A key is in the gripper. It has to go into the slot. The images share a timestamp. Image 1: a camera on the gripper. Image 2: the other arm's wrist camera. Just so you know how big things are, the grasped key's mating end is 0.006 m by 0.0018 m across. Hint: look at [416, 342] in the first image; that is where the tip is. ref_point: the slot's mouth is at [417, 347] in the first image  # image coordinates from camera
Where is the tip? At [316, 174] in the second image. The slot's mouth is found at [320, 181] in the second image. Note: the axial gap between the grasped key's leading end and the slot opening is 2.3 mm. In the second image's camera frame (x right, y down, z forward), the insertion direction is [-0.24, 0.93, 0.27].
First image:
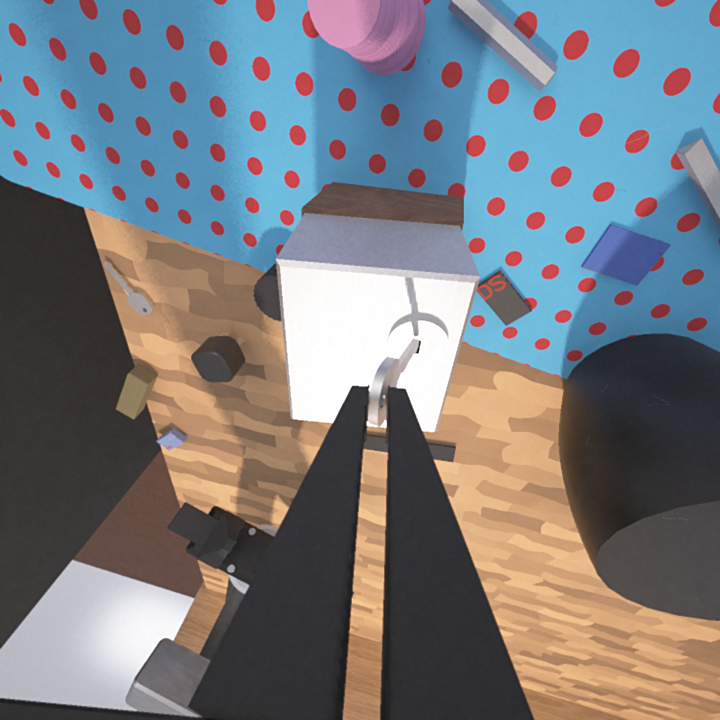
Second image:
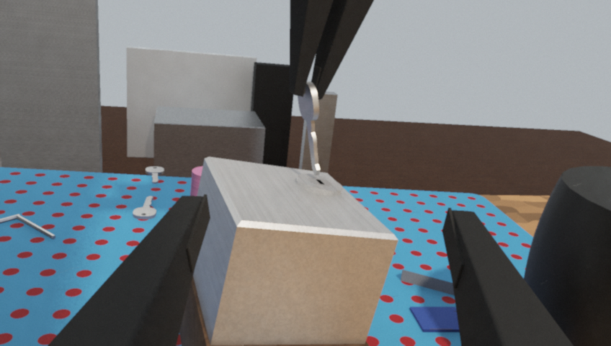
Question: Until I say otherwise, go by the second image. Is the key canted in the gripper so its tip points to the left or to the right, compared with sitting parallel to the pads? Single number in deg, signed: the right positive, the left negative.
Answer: 17.9

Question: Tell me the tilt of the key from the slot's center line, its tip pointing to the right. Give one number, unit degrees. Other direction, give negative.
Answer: 21.1

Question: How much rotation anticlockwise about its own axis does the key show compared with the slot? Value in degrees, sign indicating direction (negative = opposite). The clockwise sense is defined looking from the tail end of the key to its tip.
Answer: 2.7

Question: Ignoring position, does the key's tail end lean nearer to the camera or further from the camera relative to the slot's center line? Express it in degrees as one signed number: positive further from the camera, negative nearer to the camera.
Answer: 1.4

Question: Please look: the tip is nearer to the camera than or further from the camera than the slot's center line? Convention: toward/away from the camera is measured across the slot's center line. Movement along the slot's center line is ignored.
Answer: further

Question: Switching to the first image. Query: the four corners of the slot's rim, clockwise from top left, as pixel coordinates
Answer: [415, 339], [421, 340], [419, 354], [413, 353]

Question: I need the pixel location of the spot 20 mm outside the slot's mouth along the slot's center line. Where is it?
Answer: [420, 382]

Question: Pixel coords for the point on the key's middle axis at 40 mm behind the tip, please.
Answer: [379, 397]

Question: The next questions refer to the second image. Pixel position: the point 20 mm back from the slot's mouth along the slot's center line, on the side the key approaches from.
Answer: [330, 143]

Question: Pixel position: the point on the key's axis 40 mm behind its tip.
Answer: [307, 93]

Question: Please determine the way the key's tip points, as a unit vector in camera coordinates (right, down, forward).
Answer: [0.12, 0.97, 0.22]

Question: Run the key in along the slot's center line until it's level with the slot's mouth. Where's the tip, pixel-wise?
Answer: [315, 179]

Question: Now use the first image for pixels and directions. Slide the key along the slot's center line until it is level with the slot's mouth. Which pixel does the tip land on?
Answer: [416, 339]
